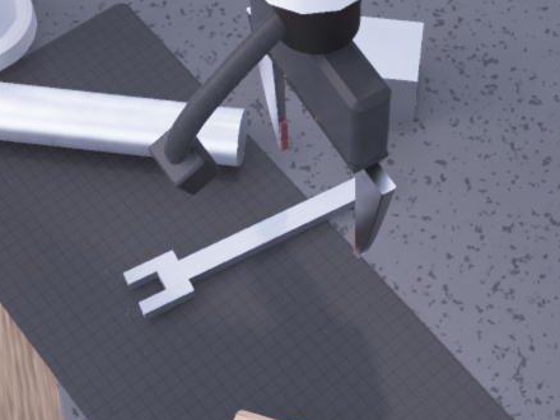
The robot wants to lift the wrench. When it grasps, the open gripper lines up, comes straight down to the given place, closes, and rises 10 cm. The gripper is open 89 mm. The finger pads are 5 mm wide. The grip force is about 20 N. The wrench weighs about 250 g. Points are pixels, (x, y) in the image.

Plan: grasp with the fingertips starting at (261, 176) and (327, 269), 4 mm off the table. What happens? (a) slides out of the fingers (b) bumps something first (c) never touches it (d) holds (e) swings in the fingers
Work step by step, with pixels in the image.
Way in: clear.
The fingers overlap it by 5 mm from their tips.
Width at the pads: 15 mm
Once gripped, the pads press on it head-on.
Weight: about 250 g
Center of mass: (249, 242), 35 mm horizontally from the middle of where it's gripped
The pads can hold that.
Answer: d
